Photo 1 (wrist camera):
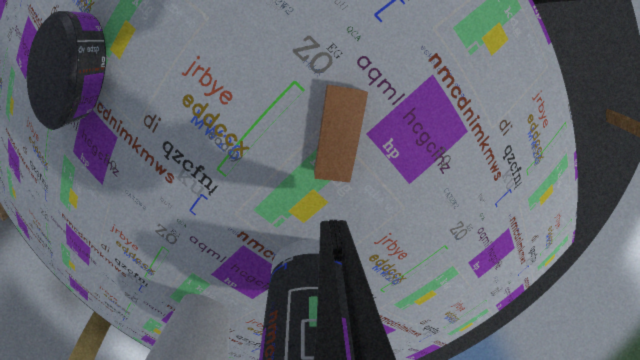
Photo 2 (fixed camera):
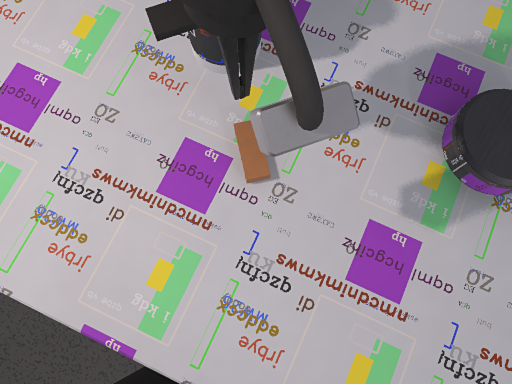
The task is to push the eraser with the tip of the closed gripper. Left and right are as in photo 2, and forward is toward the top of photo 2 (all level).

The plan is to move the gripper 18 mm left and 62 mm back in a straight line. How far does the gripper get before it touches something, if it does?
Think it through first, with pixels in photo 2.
Path of the gripper's tip: [240, 94] to [216, 166]
Height above the table: 36 mm to 36 mm
Nothing is in the way.
Answer: All the way
